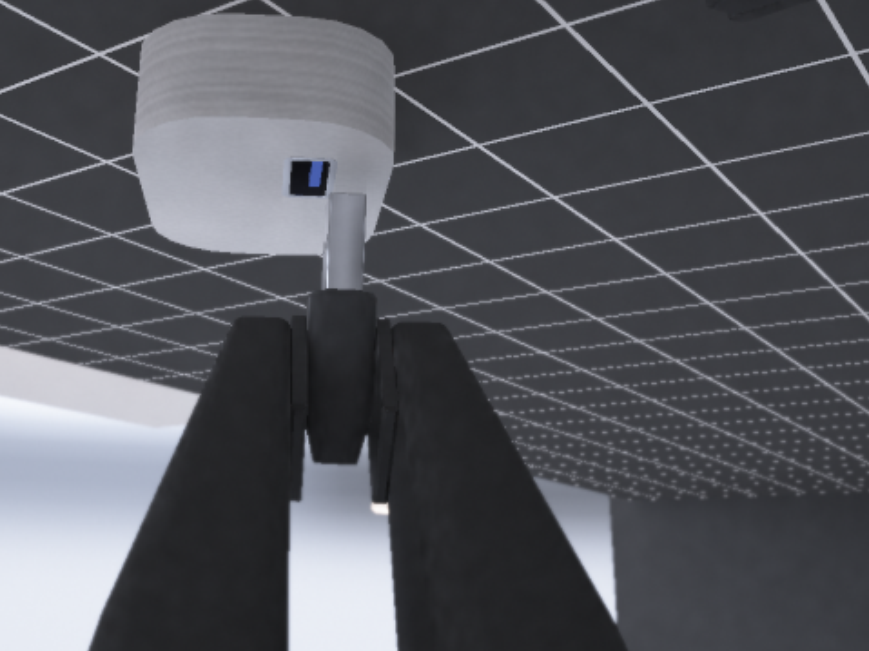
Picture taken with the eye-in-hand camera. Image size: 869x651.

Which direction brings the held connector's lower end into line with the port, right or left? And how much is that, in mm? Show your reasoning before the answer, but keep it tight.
Leading end at (345, 200), port at (309, 178)
Gap along the axis ≈ 3.8 mm
Pushed straight in, it lands at (345, 172)
Its miss has a component of 36.7 px right
Scale that way ≈ 7.78 px/mm
Offset = 36.7 / 7.78 = 4.7 mm
Answer: 4.7 mm left
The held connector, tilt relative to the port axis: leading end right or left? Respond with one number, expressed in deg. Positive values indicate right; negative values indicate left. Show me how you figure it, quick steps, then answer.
Leading end at (345, 200)
30 mm back along its center line: (335, 441)
If it were straight, that would be at (340, 439)
The difference has a component of 5.1 px left
At about 8.32 px/mm, that's 5.1 / 8.32 = 0.6 mm
Its tail end leans asin(0.6 / 30) = 1° that way, so its leading end points right
Answer: 1
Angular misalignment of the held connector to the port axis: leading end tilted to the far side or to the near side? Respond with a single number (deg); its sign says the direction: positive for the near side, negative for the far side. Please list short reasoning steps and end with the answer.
If it were straight, the held connector would be seen about 70° from end-on
It's seen about 80° from end-on
Its tail end leans 80 - 70 = 10° to the far side, so its leading end points to the near side
Answer: 10
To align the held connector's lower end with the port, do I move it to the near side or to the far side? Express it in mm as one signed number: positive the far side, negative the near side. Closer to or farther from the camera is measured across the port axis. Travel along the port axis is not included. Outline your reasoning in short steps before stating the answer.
Leading end at (345, 200), port at (309, 178)
Gap along the axis ≈ 3.8 mm
Pushed straight in, it lands at (345, 172)
Its miss has a component of 7.1 px to the near side
Scale that way ≈ 2.88 px/mm
Offset = 7.1 / 2.88 = 2.5 mm
Answer: 2.5
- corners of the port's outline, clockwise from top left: (291, 159), (330, 161), (325, 196), (289, 194)
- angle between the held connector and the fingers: 48°
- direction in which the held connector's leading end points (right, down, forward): [0.05, -0.99, 0.14]
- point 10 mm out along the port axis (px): (306, 252)
